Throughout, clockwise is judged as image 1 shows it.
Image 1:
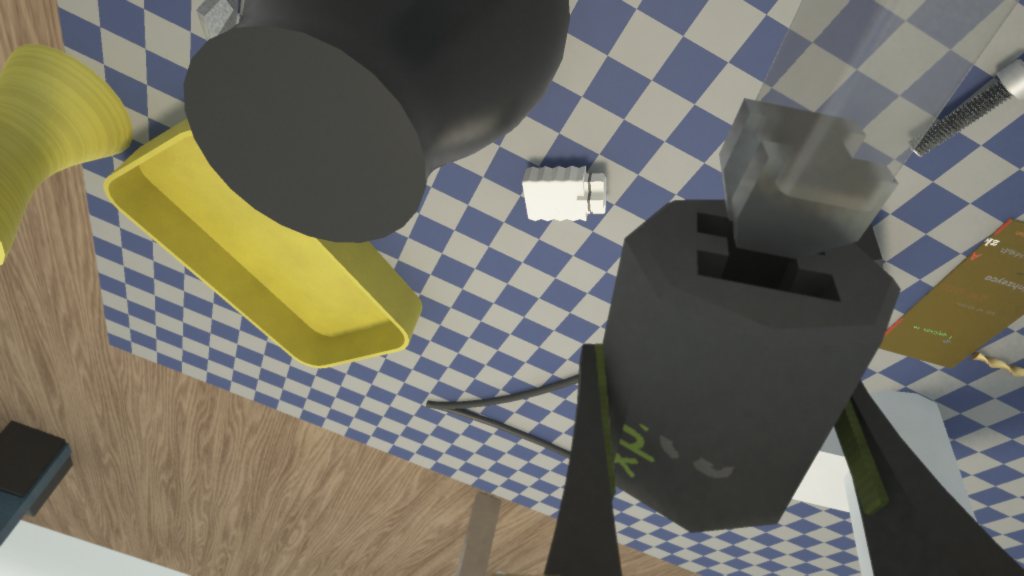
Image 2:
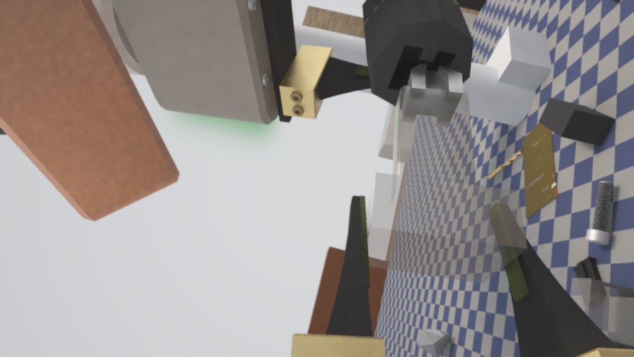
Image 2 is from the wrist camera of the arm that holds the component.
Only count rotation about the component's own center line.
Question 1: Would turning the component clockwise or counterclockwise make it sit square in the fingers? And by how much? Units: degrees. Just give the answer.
2.4° clockwise
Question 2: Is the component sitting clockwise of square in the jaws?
No
